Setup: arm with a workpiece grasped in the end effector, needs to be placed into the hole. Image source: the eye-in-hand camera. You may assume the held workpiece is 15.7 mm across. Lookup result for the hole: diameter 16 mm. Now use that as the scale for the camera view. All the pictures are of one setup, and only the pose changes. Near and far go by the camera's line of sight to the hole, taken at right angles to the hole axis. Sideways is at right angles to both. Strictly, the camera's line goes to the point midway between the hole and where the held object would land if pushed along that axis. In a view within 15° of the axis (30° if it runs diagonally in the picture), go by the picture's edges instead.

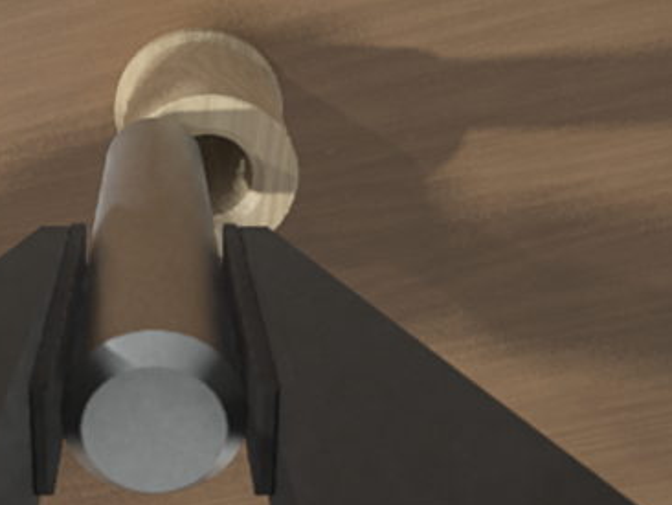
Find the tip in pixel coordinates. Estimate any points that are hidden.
(154, 159)
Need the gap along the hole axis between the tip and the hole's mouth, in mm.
2 mm

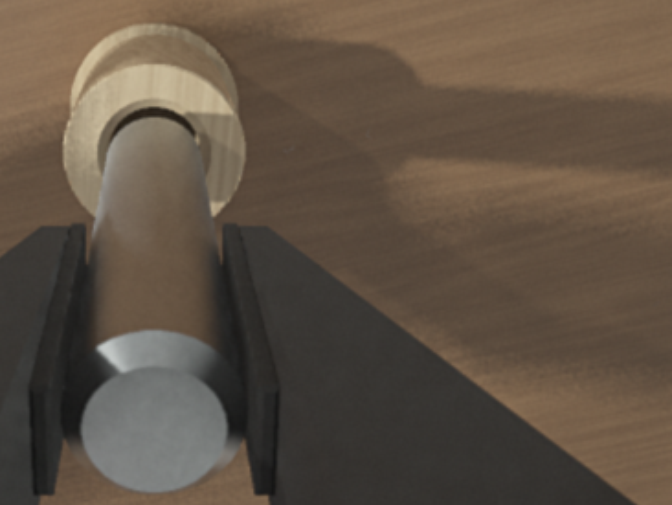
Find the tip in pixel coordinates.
(154, 159)
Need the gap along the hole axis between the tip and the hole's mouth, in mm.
3 mm

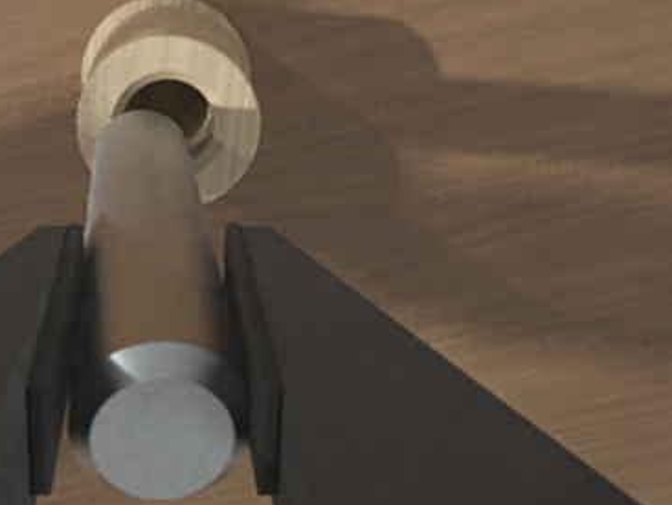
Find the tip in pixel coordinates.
(141, 151)
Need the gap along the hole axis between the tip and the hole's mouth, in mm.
3 mm

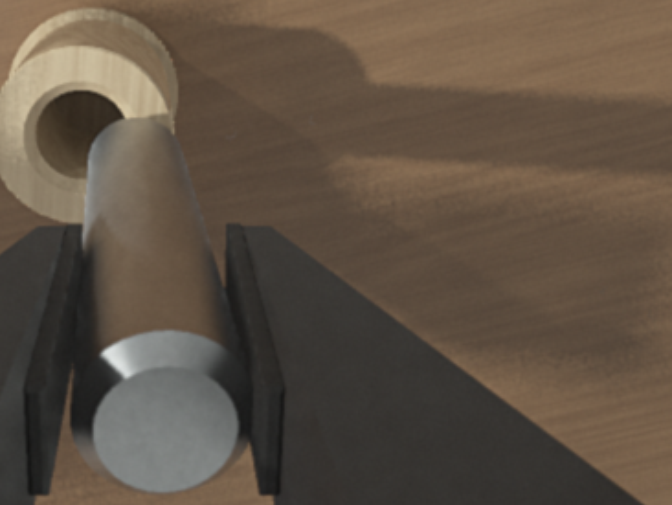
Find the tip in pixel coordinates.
(135, 159)
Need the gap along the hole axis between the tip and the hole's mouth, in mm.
2 mm

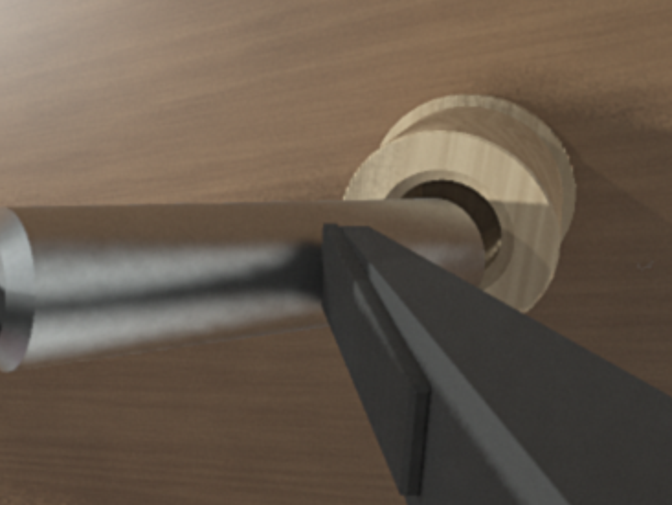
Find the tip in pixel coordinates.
(444, 252)
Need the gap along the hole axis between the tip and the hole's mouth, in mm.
4 mm
